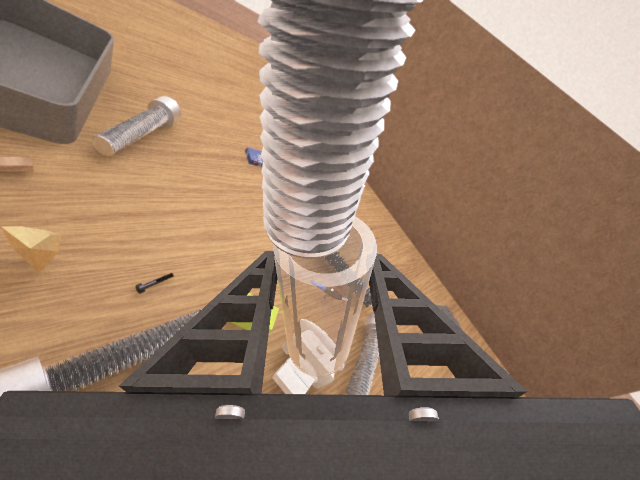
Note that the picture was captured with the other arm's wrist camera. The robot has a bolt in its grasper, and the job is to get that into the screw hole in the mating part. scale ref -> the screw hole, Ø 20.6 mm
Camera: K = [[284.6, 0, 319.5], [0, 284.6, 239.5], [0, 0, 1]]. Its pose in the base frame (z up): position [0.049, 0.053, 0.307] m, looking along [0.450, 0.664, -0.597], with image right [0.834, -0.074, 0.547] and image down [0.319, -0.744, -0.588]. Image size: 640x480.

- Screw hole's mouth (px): [325, 242]
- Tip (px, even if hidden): [307, 226]
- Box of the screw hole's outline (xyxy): [287, 216, 362, 273]
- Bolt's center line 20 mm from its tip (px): [318, 149]
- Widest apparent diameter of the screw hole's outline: 76 px
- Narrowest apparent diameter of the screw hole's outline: 57 px
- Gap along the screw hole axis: 11.5 mm
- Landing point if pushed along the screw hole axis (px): [307, 257]
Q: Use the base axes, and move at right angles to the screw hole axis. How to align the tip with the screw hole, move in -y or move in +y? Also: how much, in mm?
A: 5.0 mm +y
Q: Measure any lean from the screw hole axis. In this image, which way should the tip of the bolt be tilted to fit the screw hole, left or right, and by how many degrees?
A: Right, 6 degrees
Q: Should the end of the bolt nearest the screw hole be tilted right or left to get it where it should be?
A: right
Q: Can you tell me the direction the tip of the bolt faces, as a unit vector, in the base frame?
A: [0.44, 0.02, -0.90]
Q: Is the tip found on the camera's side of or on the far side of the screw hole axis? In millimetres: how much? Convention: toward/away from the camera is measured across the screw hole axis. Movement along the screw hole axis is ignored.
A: 5.4 mm to the camera's side
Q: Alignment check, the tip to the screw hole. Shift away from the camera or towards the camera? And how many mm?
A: 5.4 mm away
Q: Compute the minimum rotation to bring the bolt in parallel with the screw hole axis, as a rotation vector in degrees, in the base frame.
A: [-1, -6, -1]
